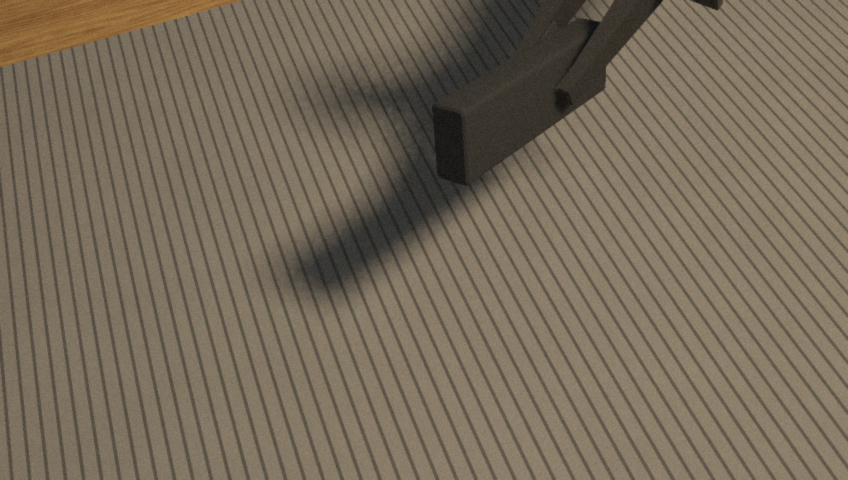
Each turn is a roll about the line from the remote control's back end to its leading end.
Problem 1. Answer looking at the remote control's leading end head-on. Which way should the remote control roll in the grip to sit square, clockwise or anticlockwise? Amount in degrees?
clockwise, 11 degrees
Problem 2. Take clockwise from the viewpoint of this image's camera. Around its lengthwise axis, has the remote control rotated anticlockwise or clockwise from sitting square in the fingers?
anticlockwise
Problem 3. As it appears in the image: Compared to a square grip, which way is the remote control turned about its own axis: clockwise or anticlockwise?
anticlockwise
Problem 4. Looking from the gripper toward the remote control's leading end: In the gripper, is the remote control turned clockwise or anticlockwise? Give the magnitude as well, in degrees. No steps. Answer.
clockwise, 11 degrees
